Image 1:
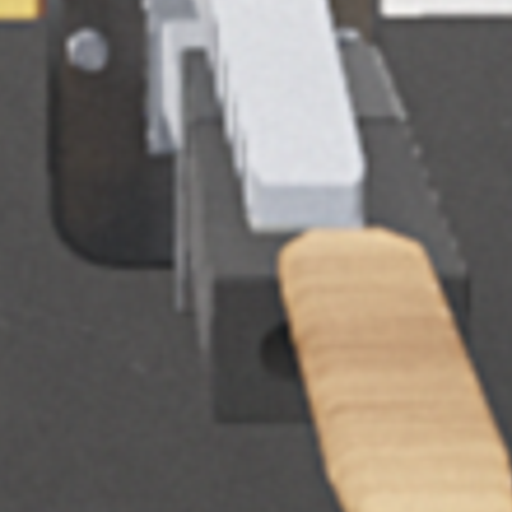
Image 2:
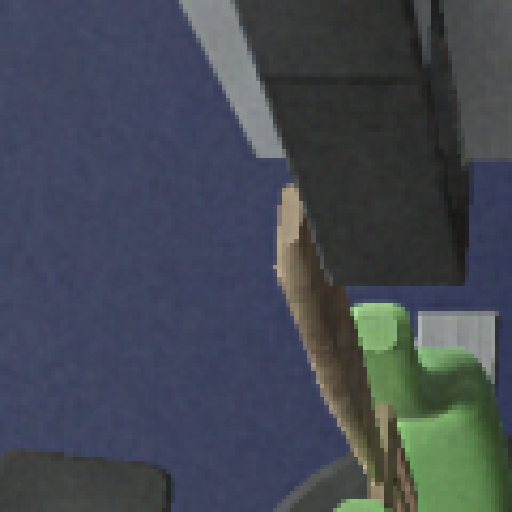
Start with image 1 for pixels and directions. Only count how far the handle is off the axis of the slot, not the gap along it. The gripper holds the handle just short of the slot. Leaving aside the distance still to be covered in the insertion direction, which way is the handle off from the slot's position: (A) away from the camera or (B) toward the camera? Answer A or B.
B
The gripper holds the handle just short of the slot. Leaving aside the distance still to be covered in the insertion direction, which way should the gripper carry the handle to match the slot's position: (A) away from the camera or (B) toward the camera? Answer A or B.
A
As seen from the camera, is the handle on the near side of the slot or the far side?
near
